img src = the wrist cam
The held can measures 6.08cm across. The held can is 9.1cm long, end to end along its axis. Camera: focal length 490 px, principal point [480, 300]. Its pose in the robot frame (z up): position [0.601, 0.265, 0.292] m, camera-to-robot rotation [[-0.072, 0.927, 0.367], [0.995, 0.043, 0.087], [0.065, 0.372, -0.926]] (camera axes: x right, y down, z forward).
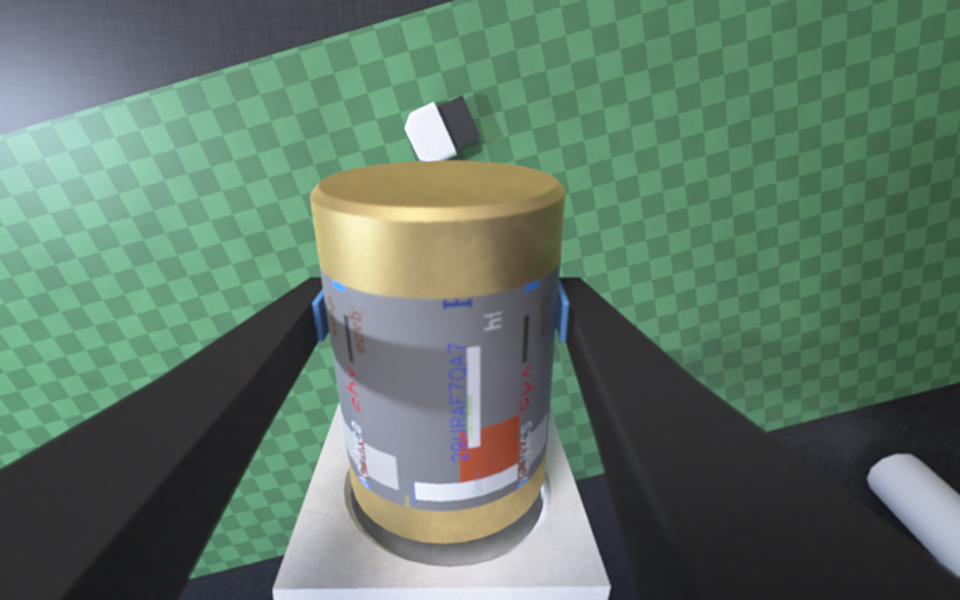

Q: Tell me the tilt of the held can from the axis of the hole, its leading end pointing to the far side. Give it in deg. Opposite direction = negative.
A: 3
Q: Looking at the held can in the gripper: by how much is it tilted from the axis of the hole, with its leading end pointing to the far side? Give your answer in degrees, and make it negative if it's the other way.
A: 3
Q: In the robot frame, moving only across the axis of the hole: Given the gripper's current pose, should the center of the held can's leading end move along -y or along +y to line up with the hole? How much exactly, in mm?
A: 0 mm
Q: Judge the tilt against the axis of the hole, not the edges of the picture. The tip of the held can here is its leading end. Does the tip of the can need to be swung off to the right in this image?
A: No.
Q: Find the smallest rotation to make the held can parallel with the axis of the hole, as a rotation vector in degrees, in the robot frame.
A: [0, -3, -4]
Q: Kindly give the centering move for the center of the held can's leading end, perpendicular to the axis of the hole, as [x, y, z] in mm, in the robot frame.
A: [0.0, 0.2, 0.3]
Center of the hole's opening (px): [449, 477]
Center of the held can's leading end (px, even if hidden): [449, 465]
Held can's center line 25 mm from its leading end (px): [447, 401]
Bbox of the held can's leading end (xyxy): [359, 410, 538, 541]
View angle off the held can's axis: 47°
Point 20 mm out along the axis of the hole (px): [452, 426]
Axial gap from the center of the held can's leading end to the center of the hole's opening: 5 mm
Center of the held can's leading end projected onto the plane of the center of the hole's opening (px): [448, 477]
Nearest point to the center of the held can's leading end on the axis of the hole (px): [450, 466]
